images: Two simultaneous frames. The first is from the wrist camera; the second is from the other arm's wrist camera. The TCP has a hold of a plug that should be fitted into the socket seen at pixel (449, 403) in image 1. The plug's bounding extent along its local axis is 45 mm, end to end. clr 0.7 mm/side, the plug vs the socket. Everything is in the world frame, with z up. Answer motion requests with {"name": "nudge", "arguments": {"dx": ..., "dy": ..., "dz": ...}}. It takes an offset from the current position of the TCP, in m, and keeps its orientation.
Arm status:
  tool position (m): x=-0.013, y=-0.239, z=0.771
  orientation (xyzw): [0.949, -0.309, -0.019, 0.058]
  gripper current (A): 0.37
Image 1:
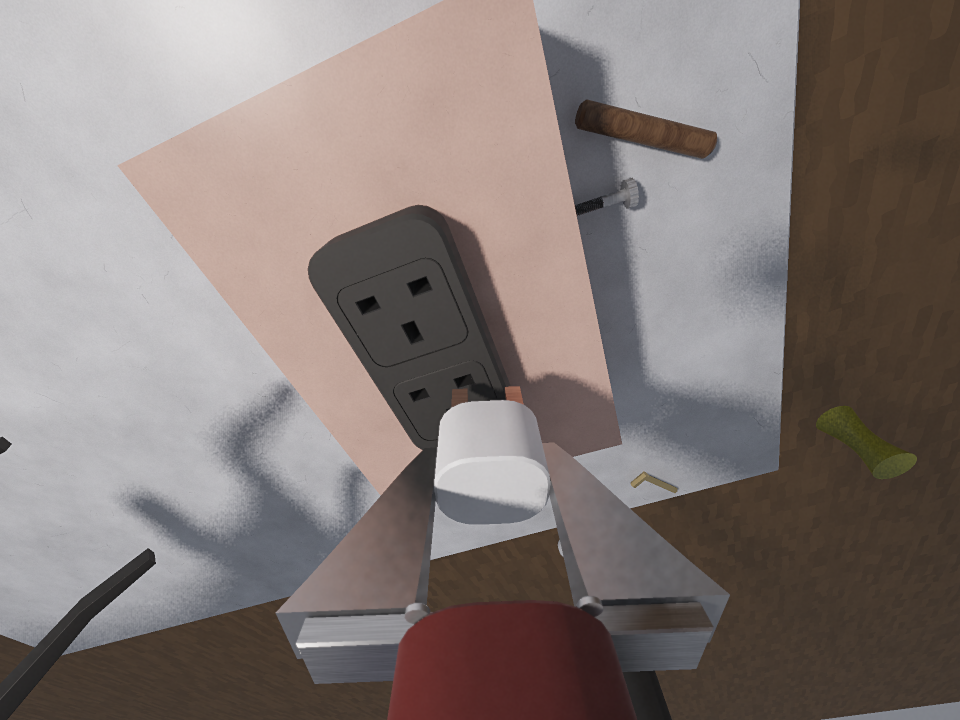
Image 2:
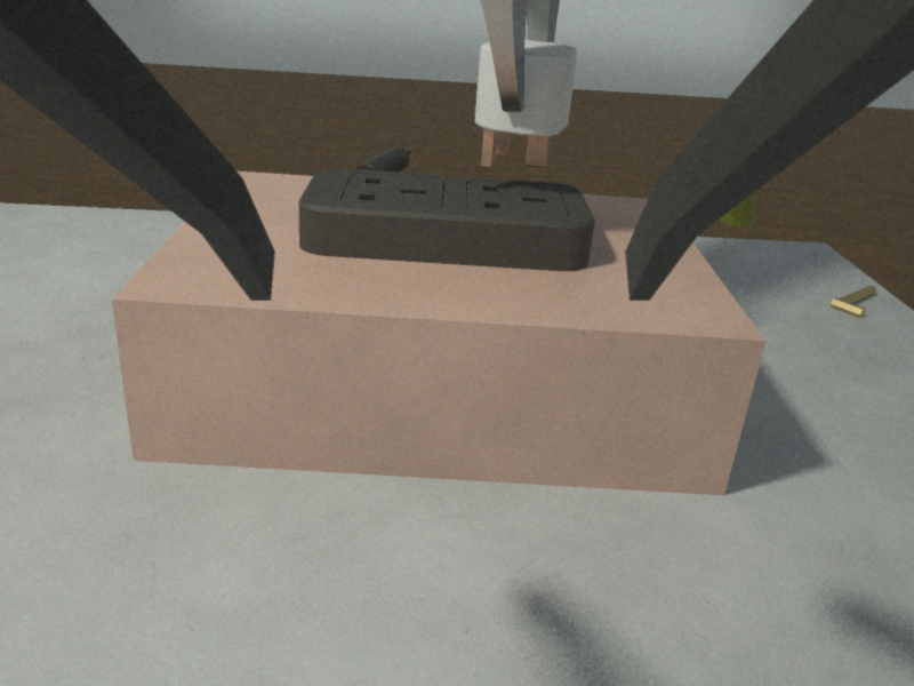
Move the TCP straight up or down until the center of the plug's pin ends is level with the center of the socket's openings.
{"name": "nudge", "arguments": {"dx": 0.000, "dy": 0.000, "dz": -0.009}}
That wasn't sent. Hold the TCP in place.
{"name": "nudge", "arguments": {"dx": 0.000, "dy": 0.000, "dz": 0.000}}
